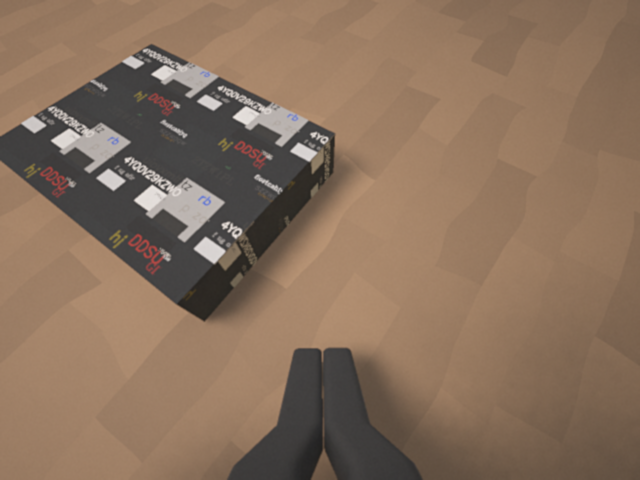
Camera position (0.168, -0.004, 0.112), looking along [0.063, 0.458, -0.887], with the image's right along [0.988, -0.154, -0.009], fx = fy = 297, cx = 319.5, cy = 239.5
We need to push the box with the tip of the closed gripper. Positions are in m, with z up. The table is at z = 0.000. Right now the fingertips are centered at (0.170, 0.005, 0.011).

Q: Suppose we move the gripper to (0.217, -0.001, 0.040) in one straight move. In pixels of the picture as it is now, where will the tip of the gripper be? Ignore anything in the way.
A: (529, 342)

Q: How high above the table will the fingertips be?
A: 0.040 m

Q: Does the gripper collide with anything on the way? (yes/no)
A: no

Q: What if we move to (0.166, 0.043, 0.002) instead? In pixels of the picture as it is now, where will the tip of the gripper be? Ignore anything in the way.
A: (298, 263)
